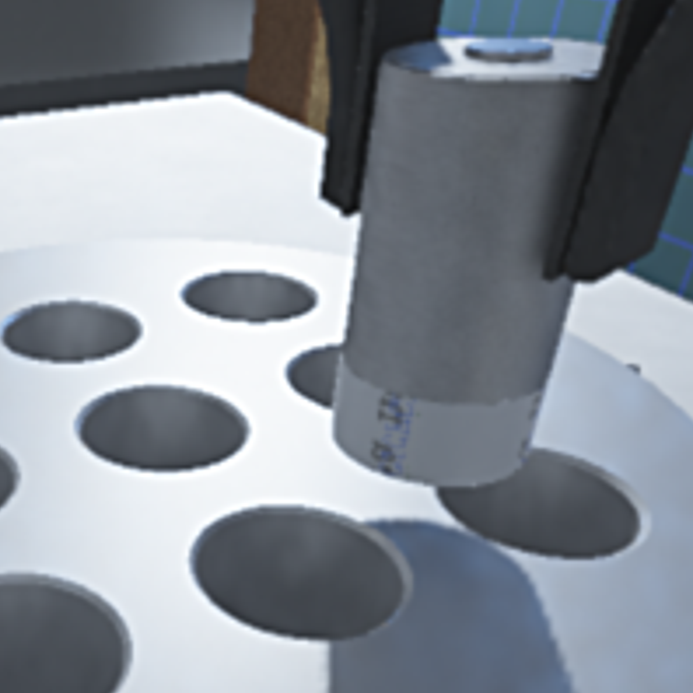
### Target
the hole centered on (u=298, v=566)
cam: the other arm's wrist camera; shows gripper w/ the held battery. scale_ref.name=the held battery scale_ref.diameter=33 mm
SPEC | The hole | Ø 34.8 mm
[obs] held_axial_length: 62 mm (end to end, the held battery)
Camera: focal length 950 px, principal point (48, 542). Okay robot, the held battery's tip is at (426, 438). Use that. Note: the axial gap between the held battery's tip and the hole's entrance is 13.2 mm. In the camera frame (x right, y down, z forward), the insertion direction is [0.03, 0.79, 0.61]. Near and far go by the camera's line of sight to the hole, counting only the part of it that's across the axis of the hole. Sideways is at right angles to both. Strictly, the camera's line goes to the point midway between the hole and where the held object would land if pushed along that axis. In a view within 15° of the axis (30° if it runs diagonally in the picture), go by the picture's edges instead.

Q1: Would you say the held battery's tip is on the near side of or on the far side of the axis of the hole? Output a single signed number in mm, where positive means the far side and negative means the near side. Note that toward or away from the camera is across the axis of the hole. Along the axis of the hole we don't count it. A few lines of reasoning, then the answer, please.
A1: Tip at (426, 438), hole at (298, 566)
Gap along the axis ≈ 13.2 mm
Pushed straight in, it lands at (410, 500)
Its miss has a component of 85.5 px to the far side
Scale that way ≈ 3.26 px/mm
Offset = 85.5 / 3.26 = 26.2 mm
Final answer: 26.2
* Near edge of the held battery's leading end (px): (419, 486)
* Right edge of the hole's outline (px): (404, 587)
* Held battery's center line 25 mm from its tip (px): (454, 303)
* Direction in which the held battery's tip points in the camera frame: [0.05, 0.81, 0.58]
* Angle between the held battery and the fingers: 3 deg
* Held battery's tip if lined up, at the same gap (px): (308, 502)
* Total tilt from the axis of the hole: 2 deg
